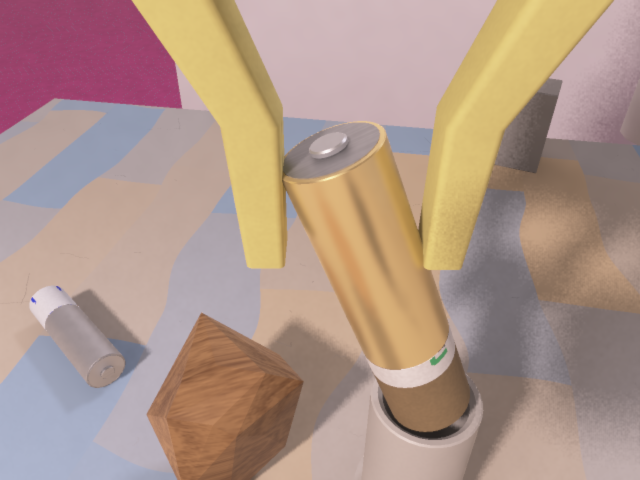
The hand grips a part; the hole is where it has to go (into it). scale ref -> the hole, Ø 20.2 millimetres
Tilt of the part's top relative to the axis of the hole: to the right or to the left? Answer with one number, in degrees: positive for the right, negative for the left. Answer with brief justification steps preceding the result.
Lower end at [429, 396]
50 mm back along its center line: [359, 222]
If it were straight, that would be at [468, 211]
The difference has a component of 103.5 px to the left
At about 5.89 px/mm, that's 103.5 / 5.89 = 17.6 mm
Its top leans asin(17.6 / 50) = 21° that way, so its lower end points to the right
Answer: -21

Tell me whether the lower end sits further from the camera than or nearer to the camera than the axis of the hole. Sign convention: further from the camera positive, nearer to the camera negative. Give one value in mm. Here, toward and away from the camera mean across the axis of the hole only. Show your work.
Lower end at [429, 396], hole at [426, 396]
Gap along the axis ≈ 3.2 mm
Pushed straight in, it lands at [427, 405]
Its miss has a component of 8.1 px nearer to the camera
Scale that way ≈ 3.53 px/mm
Offset = 8.1 / 3.53 = 2.3 mm
Answer: -2.3

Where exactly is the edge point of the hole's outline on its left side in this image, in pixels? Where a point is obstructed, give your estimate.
[384, 384]

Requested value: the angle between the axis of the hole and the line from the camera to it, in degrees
38

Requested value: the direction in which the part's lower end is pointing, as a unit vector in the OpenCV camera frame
[0.35, 0.77, 0.54]
